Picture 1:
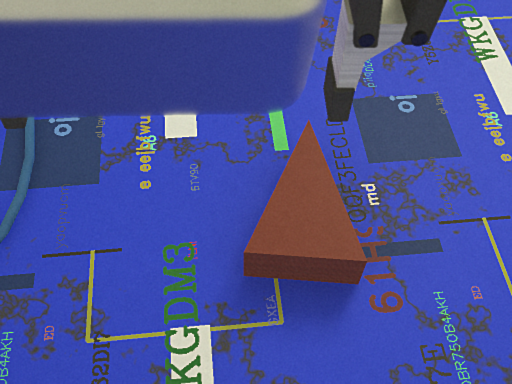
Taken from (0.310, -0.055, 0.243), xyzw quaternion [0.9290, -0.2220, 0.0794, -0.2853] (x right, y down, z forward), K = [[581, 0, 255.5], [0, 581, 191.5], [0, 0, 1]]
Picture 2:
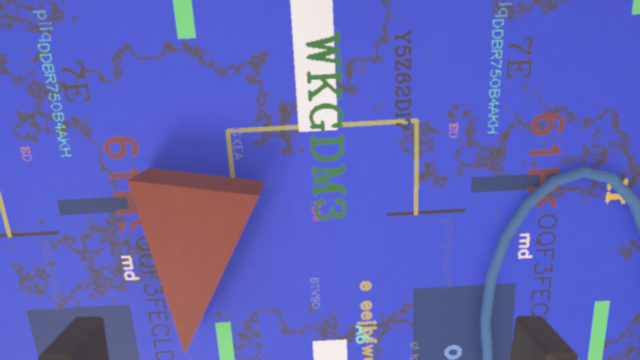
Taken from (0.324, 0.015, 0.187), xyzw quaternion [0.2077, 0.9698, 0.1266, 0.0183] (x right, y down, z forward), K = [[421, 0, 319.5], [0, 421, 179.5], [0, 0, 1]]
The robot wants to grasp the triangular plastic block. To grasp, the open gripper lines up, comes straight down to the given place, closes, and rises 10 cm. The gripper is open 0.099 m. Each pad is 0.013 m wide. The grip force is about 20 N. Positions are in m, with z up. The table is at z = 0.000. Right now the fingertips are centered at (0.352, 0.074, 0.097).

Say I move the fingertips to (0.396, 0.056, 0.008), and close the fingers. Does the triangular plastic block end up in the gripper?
Yes.

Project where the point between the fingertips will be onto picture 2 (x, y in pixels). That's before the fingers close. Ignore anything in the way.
(203, 223)

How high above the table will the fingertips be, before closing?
0.008 m

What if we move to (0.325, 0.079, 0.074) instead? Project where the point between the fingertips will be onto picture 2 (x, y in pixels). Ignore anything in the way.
(399, 275)
